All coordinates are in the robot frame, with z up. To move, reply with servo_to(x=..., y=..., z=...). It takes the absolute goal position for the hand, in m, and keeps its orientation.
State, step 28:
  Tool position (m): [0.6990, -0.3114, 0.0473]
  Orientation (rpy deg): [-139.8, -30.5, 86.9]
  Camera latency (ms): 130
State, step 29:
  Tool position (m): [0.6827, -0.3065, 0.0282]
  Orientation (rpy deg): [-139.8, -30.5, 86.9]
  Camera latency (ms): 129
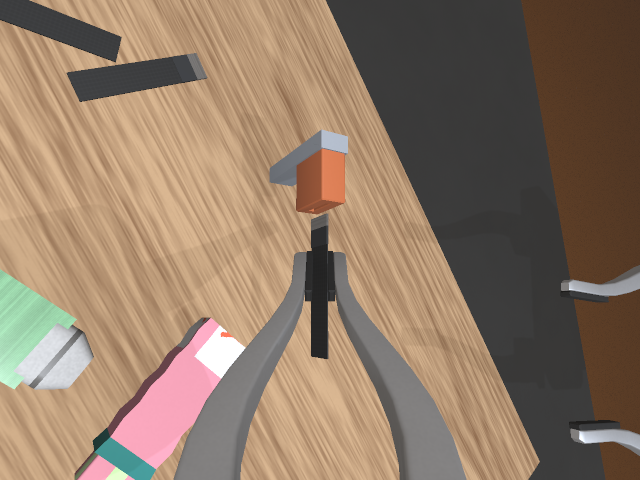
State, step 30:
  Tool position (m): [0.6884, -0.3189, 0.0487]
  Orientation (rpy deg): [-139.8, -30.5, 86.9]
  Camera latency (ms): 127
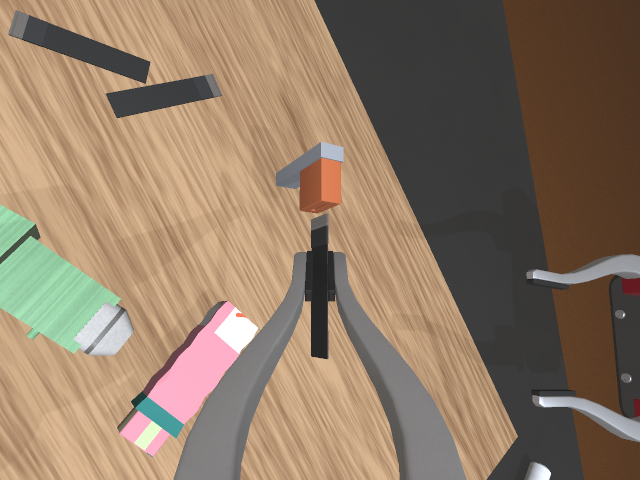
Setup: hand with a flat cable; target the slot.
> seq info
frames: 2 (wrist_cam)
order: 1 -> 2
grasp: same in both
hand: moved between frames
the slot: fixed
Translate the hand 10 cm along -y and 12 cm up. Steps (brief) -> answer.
Now at [0.6884, -0.3189, 0.0487]
Move by [0.0000, -0.1000, 0.1200]
x: 0.6884 + 0.0000 = 0.6884
y: -0.3189 - 0.1000 = -0.4189
z: 0.0487 + 0.1200 = 0.1687
Answer: servo_to(x=0.6884, y=-0.4189, z=0.1687)
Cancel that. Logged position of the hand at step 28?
[0.6990, -0.3114, 0.0473]
